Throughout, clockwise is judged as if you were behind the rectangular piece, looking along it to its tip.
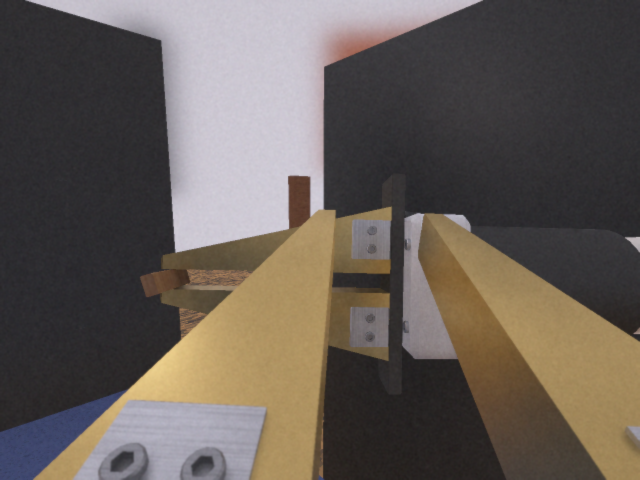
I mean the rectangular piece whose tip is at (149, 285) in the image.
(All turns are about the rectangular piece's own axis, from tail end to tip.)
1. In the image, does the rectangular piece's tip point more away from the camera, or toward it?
toward
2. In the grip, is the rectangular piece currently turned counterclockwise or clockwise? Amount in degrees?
clockwise, 18°
